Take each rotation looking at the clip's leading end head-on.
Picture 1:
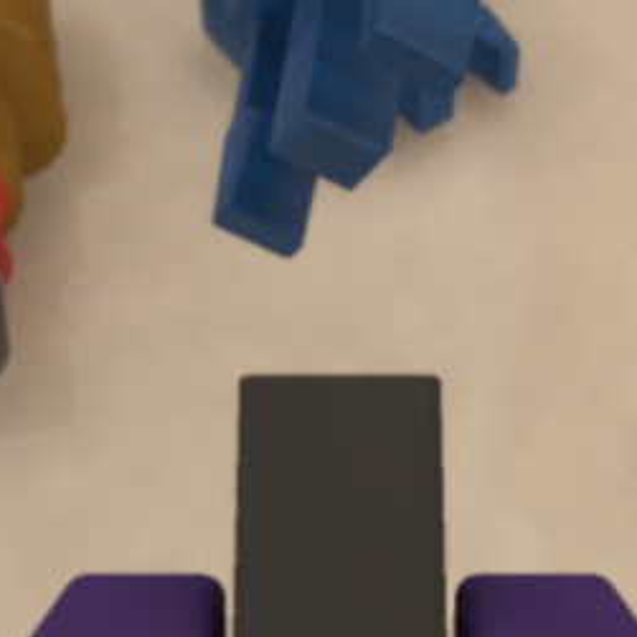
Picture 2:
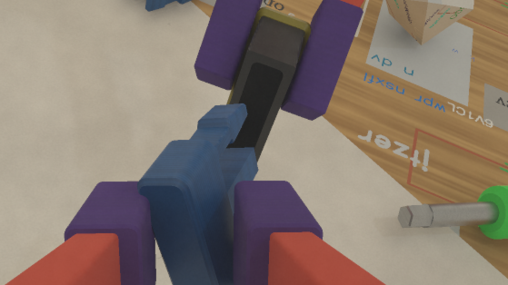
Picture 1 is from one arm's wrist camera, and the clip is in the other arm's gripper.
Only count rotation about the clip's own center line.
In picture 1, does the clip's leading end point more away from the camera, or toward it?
toward
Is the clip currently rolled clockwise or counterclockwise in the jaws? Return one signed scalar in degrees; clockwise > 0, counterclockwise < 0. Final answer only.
15
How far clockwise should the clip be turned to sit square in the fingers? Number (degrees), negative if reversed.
-15
